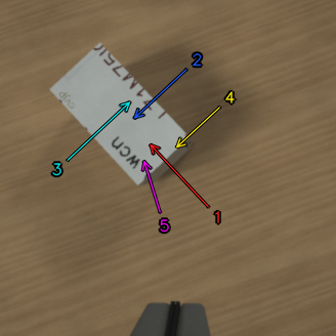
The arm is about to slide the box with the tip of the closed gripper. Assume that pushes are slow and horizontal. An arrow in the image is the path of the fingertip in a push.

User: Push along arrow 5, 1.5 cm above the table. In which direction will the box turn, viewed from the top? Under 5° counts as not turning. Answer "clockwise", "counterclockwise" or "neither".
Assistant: neither
